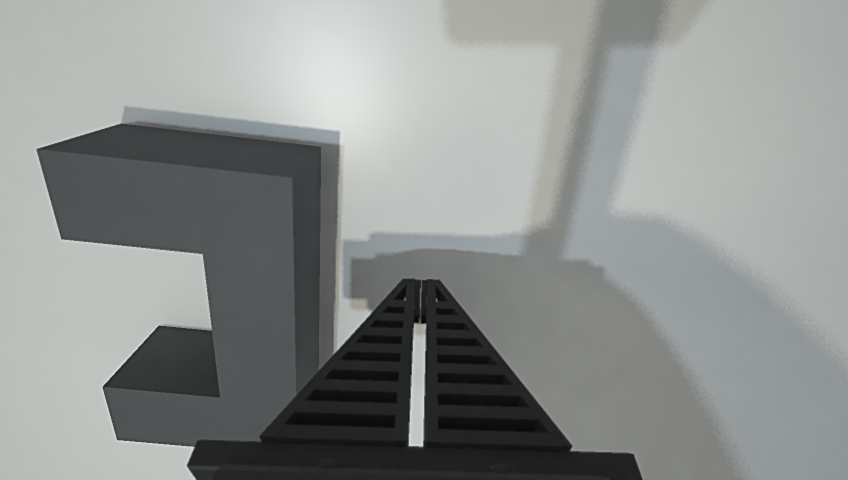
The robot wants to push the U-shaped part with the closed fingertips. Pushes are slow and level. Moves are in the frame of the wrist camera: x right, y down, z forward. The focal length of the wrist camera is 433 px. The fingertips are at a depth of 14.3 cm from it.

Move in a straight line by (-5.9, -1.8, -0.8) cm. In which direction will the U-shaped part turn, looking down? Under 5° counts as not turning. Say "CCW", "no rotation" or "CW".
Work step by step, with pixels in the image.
The push goes from (421, 283) to (230, 229).
In the image, it goes mostly left.
The center of mass is at (231, 301). Projected to the push's height, it's at (226, 308).
The push's line passes above the center of mass.
Pushing left, above the center of mass, turns it counterclockwise.
Answer: CCW
